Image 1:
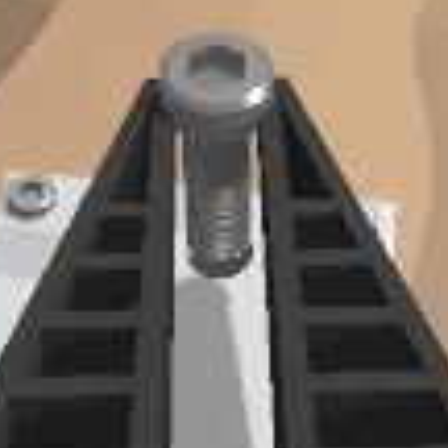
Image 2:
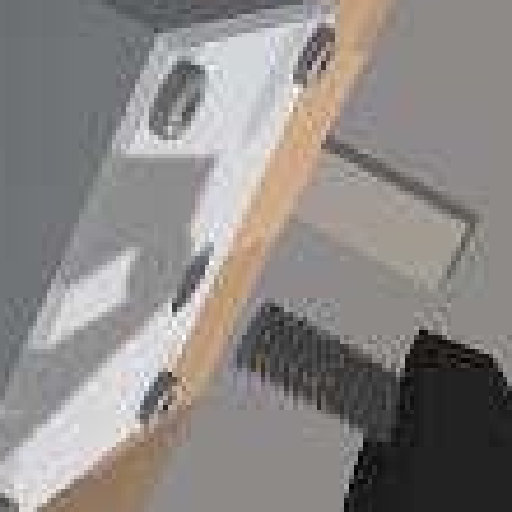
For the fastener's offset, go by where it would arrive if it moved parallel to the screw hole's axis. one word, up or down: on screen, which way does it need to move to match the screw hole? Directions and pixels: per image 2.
up

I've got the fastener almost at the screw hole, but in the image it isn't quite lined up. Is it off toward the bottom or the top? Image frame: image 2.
bottom

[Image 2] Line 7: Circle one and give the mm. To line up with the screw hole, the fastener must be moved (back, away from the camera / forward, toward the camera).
Back, away from the camera, 4 mm

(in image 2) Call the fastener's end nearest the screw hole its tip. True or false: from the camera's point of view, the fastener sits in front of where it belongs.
True

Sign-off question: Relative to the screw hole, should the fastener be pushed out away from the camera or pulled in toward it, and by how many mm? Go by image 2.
Out away from the camera, 4 mm
